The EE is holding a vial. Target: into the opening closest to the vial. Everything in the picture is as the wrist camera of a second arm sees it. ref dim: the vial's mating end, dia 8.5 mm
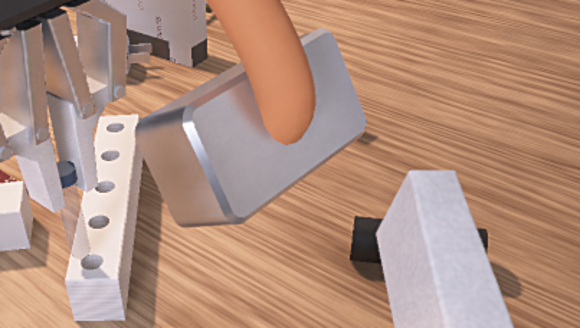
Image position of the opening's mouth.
(91,261)

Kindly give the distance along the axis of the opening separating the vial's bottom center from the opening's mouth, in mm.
4

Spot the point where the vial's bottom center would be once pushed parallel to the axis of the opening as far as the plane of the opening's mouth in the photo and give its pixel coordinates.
(83,264)

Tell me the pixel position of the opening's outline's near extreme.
(93,269)

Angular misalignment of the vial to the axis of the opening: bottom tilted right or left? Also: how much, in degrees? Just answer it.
1° right

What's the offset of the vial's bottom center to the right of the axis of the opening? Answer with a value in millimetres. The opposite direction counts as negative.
-4

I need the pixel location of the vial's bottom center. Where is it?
(82,256)

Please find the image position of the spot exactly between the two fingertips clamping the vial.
(64,191)

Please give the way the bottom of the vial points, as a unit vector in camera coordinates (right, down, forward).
[0.11, 0.74, 0.66]
